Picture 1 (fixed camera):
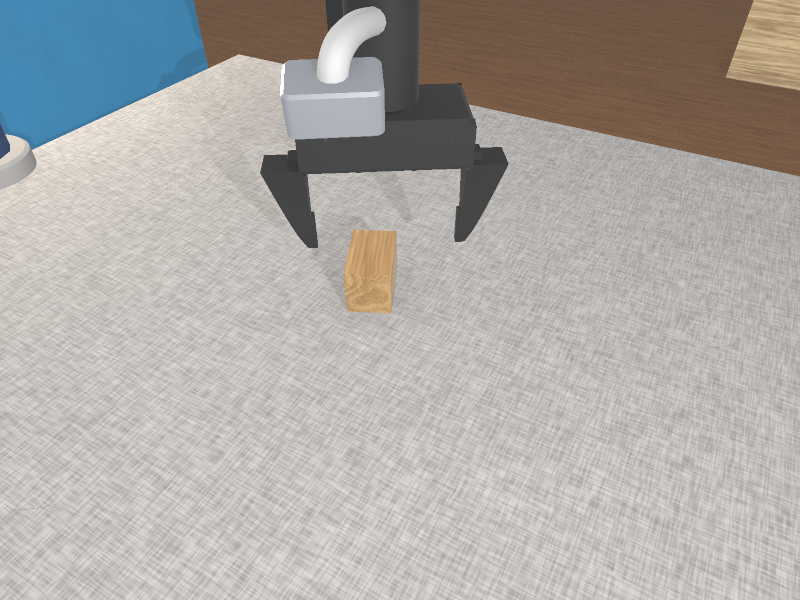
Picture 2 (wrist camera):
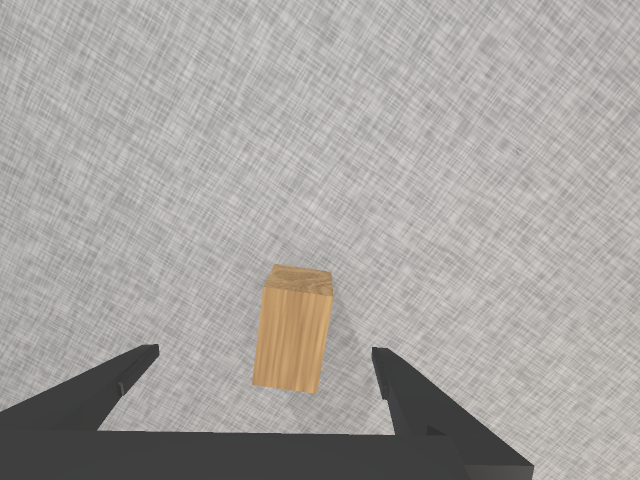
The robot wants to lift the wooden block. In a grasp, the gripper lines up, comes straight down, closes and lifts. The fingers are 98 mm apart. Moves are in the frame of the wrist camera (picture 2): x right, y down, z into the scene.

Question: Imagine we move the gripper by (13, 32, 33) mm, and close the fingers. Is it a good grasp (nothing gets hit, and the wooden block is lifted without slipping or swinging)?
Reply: No

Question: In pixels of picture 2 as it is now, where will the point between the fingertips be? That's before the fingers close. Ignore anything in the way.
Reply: (299, 386)

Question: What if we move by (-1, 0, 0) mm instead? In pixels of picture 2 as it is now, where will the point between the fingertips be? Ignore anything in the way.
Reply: (262, 350)

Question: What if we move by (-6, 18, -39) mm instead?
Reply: (226, 445)

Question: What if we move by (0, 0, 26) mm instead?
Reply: (273, 333)

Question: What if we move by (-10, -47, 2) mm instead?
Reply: (244, 248)

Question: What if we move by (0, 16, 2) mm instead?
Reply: (266, 383)

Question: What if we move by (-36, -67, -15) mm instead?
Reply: (172, 201)

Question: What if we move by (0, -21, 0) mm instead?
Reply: (265, 304)
